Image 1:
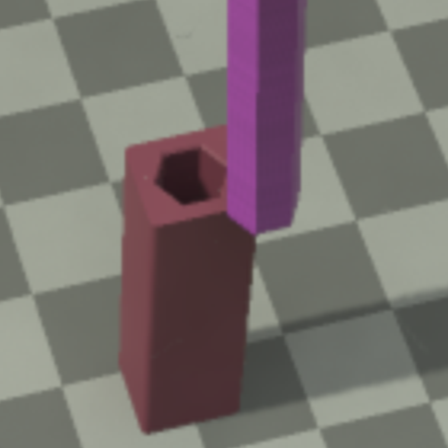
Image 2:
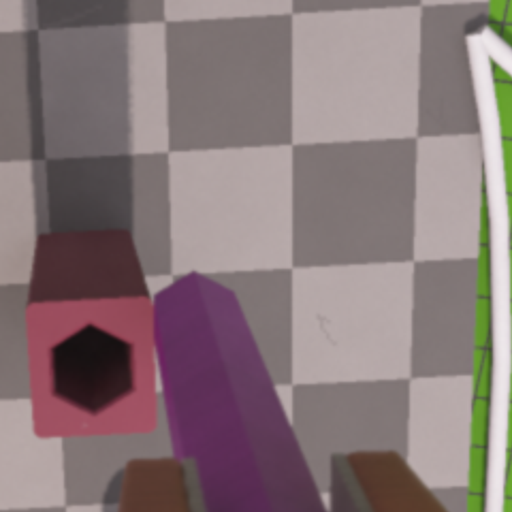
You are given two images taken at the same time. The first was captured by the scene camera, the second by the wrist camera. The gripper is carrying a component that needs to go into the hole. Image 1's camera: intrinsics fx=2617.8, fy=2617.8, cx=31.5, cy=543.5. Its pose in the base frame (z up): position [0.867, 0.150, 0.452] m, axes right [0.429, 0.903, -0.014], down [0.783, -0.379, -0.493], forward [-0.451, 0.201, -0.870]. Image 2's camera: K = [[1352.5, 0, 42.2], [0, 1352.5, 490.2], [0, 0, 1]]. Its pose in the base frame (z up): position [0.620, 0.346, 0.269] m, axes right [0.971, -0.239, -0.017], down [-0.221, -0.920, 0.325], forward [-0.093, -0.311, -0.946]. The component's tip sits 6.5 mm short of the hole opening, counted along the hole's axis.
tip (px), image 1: [263, 206]
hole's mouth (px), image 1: [192, 174]
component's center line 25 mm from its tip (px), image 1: [265, 116]
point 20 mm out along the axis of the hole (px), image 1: [196, 104]
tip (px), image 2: [193, 315]
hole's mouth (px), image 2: [92, 368]
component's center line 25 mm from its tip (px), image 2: [208, 366]
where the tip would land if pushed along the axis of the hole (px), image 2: [189, 307]
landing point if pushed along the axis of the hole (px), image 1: [261, 227]
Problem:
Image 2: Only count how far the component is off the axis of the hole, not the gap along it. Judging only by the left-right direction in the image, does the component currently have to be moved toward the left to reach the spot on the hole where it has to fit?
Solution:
Yes
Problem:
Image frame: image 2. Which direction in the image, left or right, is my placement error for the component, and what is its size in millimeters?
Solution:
Right, 14.3 mm
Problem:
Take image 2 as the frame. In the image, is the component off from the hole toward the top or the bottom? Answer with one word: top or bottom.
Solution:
top
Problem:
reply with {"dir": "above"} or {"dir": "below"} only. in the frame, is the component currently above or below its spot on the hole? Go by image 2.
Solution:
{"dir": "above"}
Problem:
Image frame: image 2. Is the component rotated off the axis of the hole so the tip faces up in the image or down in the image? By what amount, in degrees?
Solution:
3.0° up
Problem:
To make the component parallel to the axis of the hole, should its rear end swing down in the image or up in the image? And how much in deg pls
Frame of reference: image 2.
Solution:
3.0° up
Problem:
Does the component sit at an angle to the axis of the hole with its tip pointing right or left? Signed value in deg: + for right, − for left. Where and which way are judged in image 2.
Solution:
0.8
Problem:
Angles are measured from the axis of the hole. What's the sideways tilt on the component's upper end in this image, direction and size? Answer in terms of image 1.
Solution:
Left, 3.1°
